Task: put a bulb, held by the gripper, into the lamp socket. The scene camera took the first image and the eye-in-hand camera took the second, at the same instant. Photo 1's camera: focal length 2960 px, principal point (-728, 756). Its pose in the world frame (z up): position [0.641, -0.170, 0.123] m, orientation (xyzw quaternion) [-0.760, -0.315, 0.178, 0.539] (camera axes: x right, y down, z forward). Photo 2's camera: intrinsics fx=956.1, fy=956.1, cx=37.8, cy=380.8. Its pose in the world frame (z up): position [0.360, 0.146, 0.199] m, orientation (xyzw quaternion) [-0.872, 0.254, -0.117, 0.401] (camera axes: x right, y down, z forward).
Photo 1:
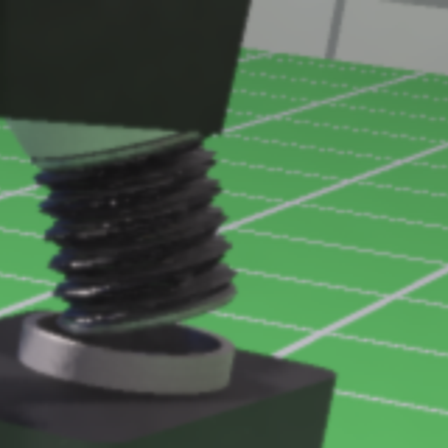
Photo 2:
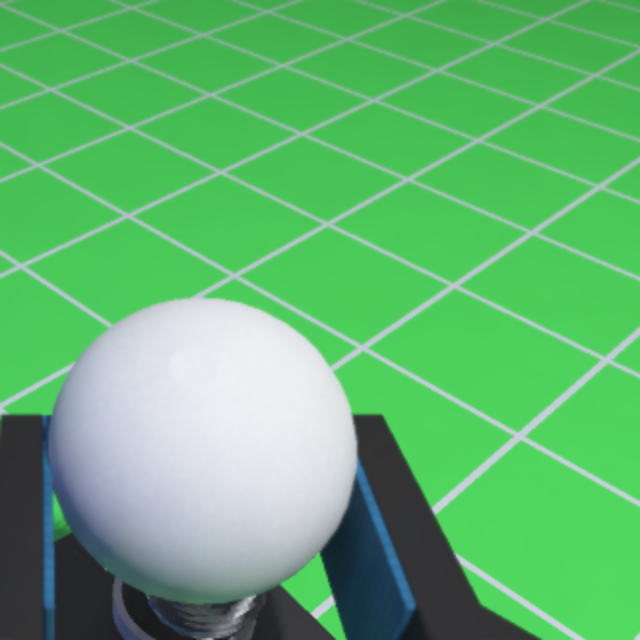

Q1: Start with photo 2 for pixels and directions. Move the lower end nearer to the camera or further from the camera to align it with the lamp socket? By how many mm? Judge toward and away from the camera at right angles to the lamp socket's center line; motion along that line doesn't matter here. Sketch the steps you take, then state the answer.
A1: Photo 2: lower end at (205, 580), lamp socket at (185, 593)
Photo 1: lower end at (148, 313), lamp socket at (128, 333)
Let g be the gap along the axis, d the offset away from photo 2's camera, and s the offset to the right in photo 2
s ≈ 3.5 mm
In photo 2 it looks 3.3 mm out along the axis: 0.61 g + 0.79 d - 0.01 s = 3.3
In photo 1 it looks 3.2 mm out along the axis: 0.98 g + 0.06 d - 0.18 s = 3.2
Solving: g = 3.8 mm, d = 1.3 mm
=> 1.3 mm nearer

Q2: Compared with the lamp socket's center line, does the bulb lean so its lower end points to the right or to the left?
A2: right

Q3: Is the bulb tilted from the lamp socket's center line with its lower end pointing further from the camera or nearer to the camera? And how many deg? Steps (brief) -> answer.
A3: If it were straight, the bulb would be seen about 39° from end-on
It's seen about 22° from end-on
Its top leans 39 - 22 = 17° nearer to the camera, so its lower end points further from the camera
=> 17 deg further
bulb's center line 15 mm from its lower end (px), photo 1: (131, 210)
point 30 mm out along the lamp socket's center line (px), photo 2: (201, 495)
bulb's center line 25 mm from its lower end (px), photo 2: (202, 530)
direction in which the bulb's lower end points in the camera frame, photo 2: [0.16, 0.55, 0.82]
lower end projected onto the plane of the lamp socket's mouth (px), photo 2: (203, 592)
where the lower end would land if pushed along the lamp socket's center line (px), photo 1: (143, 339)
